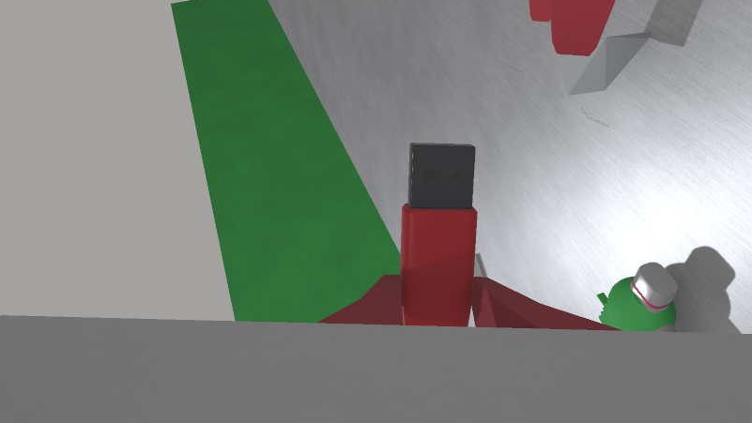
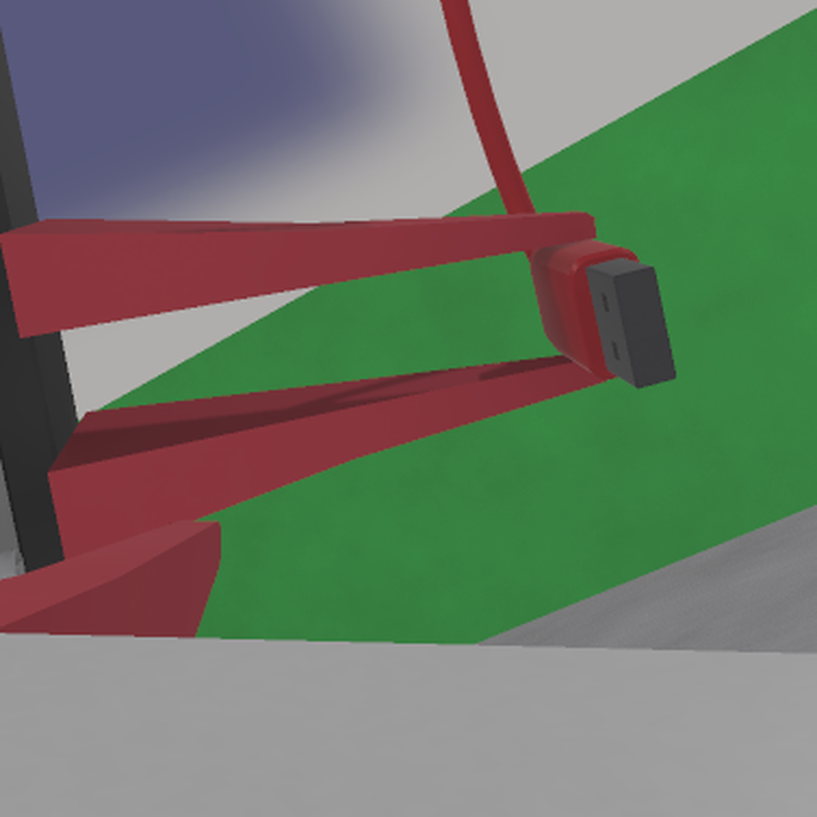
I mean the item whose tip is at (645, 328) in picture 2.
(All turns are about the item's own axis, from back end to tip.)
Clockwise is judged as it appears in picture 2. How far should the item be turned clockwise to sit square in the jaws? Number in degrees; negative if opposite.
5

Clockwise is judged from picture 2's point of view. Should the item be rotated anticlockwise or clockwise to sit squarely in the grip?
Clockwise

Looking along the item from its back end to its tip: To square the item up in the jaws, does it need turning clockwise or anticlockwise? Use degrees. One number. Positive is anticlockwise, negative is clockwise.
5

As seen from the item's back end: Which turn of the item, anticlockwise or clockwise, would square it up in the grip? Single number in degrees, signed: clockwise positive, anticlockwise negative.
-5
